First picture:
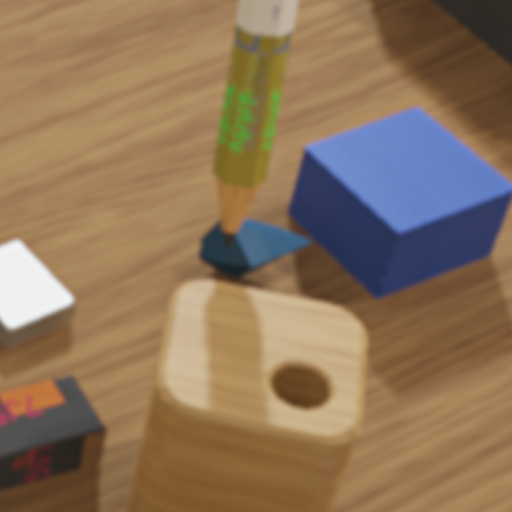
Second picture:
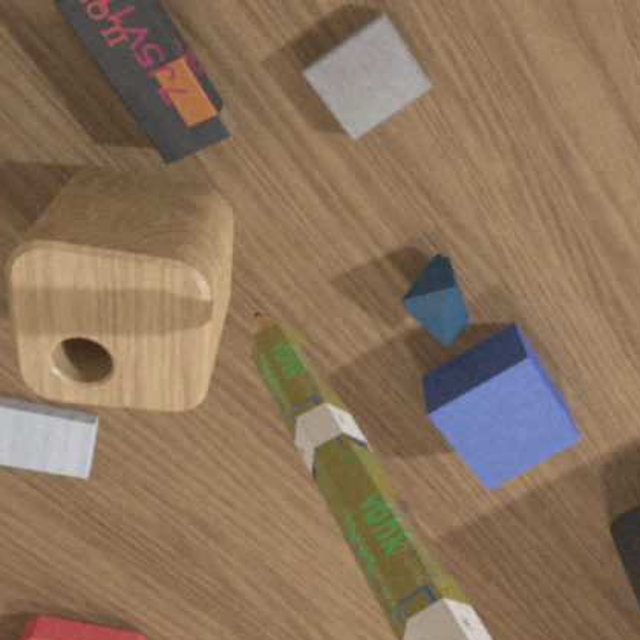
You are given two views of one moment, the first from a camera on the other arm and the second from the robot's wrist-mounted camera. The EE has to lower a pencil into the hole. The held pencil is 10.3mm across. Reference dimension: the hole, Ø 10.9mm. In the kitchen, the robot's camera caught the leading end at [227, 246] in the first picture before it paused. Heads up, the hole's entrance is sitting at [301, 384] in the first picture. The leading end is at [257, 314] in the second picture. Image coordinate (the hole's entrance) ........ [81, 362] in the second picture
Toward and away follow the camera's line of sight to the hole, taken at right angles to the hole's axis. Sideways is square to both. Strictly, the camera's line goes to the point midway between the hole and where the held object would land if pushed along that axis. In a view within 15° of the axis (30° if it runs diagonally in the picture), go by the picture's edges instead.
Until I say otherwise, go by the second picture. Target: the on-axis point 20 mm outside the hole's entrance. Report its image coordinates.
[55, 414]
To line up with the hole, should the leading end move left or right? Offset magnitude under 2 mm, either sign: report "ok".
left
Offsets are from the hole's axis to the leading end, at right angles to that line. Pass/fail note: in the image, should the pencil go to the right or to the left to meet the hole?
To the left
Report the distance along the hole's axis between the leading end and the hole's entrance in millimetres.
0 mm
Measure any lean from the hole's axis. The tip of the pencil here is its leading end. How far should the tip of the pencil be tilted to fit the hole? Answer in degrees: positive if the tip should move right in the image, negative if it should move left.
+15.8°
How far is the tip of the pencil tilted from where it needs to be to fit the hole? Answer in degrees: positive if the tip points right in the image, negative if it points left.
-15.8°
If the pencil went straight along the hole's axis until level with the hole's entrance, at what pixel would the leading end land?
[257, 313]
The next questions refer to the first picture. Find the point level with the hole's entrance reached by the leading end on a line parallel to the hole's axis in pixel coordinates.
[227, 247]
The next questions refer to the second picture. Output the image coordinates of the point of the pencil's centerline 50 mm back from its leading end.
[328, 439]
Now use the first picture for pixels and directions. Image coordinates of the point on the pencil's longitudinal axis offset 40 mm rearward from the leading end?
[258, 59]
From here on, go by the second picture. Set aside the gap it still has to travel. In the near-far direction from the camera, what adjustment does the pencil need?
Move it farther from the camera.
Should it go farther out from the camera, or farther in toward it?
Farther out from the camera, 24 mm.
